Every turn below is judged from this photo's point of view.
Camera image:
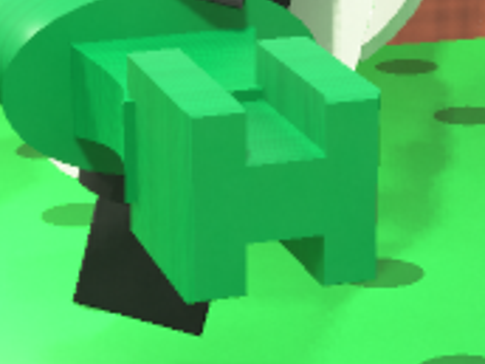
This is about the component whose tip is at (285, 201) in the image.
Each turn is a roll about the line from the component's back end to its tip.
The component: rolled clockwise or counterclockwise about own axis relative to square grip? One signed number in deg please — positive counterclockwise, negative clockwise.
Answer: 14.6
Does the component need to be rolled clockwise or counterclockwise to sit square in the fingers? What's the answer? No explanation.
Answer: Clockwise
